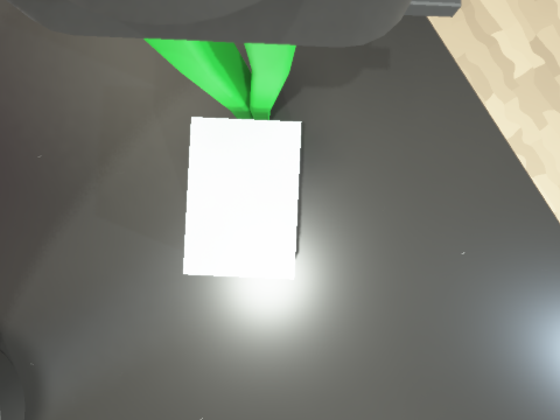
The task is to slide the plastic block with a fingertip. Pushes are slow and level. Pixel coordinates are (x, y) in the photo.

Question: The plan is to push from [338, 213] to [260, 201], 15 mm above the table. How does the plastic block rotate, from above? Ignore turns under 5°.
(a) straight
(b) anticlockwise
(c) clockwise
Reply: a
